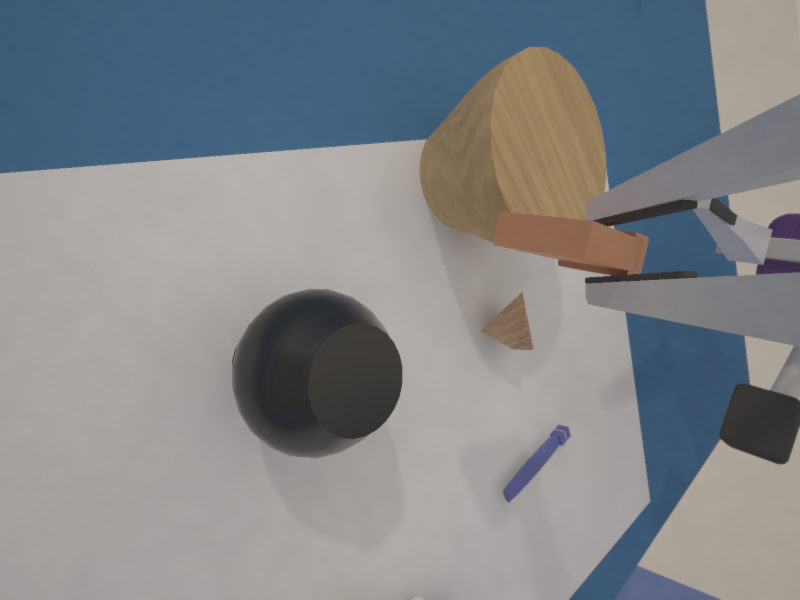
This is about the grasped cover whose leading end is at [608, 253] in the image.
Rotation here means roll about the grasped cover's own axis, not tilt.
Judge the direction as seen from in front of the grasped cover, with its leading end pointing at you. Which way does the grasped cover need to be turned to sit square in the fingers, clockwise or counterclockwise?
clockwise
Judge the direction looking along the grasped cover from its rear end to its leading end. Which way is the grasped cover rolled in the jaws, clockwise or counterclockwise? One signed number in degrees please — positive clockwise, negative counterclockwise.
12
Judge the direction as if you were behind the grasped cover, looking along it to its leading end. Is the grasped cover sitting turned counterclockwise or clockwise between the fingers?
clockwise
